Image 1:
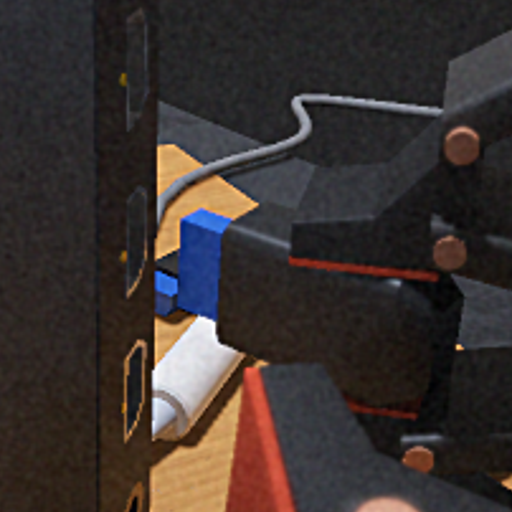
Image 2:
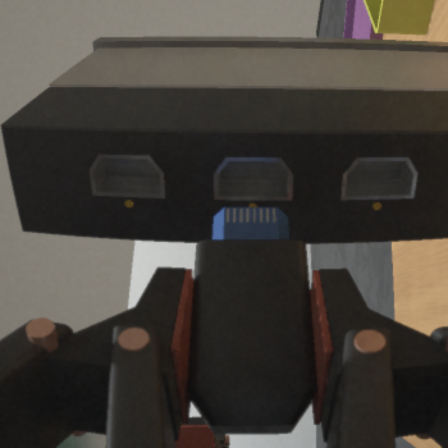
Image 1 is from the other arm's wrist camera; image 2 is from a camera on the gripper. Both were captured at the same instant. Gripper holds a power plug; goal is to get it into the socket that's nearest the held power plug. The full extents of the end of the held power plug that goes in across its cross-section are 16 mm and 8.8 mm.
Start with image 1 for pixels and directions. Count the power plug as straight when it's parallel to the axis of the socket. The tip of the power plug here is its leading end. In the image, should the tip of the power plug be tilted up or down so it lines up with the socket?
down
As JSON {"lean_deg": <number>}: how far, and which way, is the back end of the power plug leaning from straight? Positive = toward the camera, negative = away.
{"lean_deg": 20}
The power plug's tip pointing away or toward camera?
away
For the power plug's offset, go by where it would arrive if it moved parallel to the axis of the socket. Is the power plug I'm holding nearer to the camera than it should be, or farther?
It's nearer than it should be.
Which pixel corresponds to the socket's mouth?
(136, 237)
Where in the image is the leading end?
(194, 253)
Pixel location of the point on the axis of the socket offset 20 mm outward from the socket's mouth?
(252, 252)
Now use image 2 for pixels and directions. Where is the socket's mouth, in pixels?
(253, 179)
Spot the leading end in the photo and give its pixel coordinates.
(250, 218)
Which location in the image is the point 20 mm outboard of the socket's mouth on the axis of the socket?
(252, 225)
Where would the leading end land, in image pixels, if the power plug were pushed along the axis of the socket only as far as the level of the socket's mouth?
(251, 193)
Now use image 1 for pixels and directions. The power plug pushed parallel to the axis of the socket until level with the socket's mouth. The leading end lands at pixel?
(129, 244)
